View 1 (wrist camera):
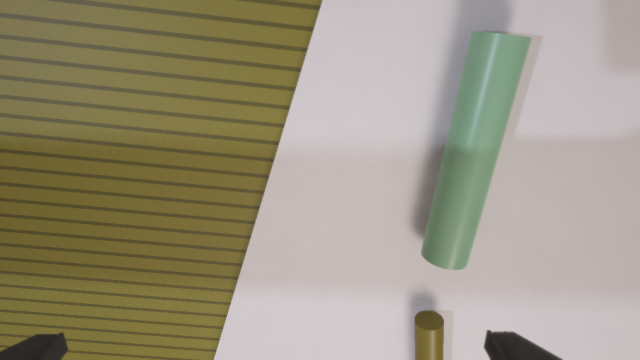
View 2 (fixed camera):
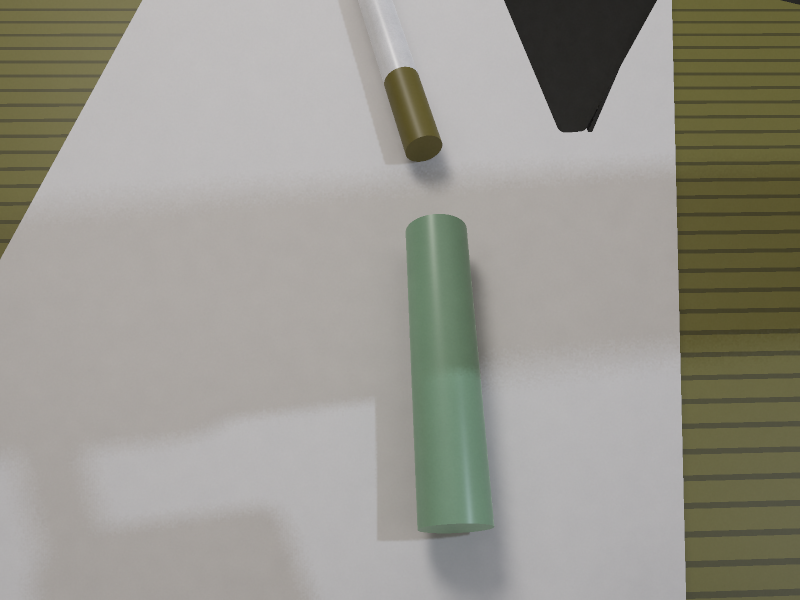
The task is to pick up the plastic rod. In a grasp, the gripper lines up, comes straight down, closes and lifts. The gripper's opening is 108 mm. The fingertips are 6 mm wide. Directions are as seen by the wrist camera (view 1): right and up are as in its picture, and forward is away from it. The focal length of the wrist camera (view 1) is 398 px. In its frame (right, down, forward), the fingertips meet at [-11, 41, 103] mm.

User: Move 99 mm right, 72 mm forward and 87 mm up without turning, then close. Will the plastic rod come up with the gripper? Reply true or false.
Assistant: true

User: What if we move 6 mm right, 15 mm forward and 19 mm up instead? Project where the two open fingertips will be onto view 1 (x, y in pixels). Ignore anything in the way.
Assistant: [119, 256] and [482, 255]

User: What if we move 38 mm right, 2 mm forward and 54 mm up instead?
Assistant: [216, 130] and [625, 130]
